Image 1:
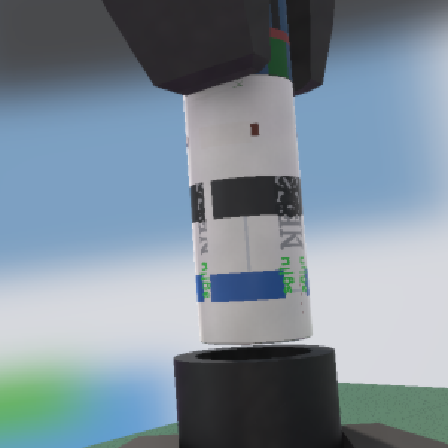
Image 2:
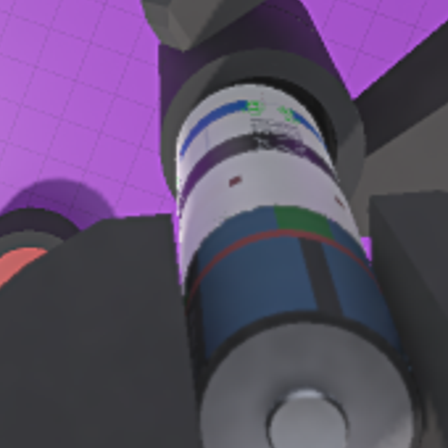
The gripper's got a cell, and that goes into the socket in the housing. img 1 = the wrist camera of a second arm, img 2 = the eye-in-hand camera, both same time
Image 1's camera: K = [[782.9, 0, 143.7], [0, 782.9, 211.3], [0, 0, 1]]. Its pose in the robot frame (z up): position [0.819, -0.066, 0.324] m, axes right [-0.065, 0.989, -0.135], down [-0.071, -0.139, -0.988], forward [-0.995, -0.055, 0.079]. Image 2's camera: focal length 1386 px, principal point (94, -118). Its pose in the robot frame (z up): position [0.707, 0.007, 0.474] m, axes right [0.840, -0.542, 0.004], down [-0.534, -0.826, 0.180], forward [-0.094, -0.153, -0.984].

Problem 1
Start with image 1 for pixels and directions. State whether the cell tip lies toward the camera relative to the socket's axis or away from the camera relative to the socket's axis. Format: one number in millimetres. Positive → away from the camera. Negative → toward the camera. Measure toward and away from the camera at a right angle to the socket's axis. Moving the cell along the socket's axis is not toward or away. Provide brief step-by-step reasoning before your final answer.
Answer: Image 1: leading end at (256, 340), socket at (253, 353)
Image 2: leading end at (249, 155), socket at (262, 149)
Let g be the gap along the axis, d the offset away from image 1's camera, and s the offset to the right in image 1
s ≈ 0.7 mm
In image 1 it looks 2.1 mm out along the axis: 0.99 g + 0.1 d = 2.1
In image 2 it looks -1.7 mm across the axis (right is positive): -0.97 d - 0.26 s = -1.7
Solving: g = 2.0 mm, d = 1.6 mm
Answer: 1.6
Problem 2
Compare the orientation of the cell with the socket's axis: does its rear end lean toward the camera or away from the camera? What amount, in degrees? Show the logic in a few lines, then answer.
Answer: Leading end at (256, 340)
30 mm back along its center line: (242, 158)
If it were straight, that would be at (242, 158)
The difference has a component of 0.0 px toward the camera
At about 0.86 px/mm, that's 0.0 / 0.86 = 0.0 mm
Its rear end leans asin(0.0 / 30) = 0° that way
Answer: 0 degrees
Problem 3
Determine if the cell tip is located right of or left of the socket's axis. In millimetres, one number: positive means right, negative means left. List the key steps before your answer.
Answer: Leading end at (256, 340), socket at (253, 353)
Gap along the axis ≈ 1.9 mm
Pushed straight in, it lands at (257, 351)
Its miss has a component of 4.2 px right
Scale that way ≈ 6.21 px/mm
Offset = 4.2 / 6.21 = 0.7 mm
Answer: 0.7
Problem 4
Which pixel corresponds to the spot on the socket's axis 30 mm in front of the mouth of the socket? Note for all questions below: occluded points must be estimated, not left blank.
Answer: (239, 169)
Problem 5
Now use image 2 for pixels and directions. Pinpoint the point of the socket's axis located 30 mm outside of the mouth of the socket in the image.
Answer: (284, 240)
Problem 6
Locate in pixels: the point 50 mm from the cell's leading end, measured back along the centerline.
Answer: (287, 336)
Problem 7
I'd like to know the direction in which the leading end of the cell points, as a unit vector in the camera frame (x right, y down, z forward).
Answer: [0.04, -0.13, 0.99]
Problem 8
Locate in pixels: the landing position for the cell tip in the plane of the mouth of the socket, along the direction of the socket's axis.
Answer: (248, 150)
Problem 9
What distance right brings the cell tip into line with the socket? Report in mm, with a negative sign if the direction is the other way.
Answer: 1.7
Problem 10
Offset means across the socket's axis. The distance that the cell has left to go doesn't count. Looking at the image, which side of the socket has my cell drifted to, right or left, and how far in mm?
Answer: Left, 1.7 mm
